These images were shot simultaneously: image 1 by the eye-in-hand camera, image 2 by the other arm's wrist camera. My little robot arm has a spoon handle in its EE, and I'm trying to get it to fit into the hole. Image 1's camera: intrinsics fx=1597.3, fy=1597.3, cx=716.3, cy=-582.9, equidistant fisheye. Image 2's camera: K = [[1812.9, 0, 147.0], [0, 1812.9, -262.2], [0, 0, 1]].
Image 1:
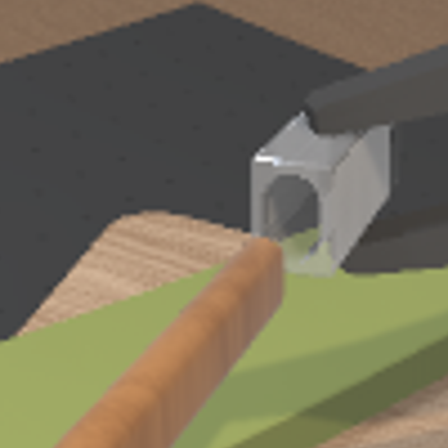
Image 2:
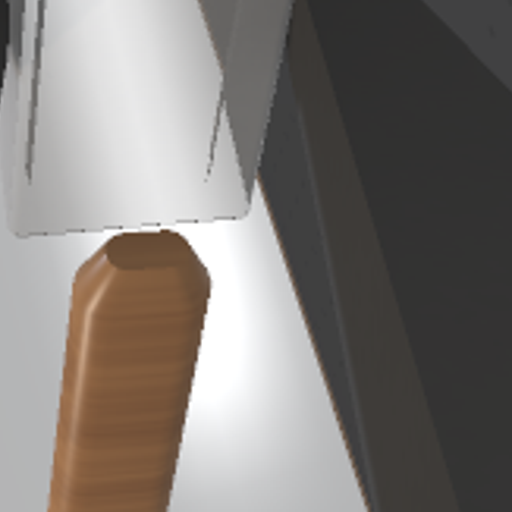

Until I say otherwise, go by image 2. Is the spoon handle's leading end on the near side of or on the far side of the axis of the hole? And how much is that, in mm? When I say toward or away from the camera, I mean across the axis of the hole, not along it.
0.6 mm to the far side
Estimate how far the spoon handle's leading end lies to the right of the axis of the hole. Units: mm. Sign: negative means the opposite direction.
2.7
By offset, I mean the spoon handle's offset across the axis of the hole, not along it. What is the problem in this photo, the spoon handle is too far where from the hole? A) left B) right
B
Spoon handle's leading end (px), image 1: (271, 264)
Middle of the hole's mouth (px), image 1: (291, 219)
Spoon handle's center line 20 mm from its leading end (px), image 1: (222, 322)
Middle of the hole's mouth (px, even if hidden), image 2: (118, 162)
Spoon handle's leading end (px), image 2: (147, 249)
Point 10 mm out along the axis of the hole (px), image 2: (106, 254)
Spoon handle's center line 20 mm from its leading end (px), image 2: (123, 408)
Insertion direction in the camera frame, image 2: [0.09, -0.77, -0.64]
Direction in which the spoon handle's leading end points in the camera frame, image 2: [0.09, -0.77, -0.64]
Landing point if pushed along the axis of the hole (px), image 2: (161, 161)
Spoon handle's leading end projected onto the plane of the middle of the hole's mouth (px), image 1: (292, 239)
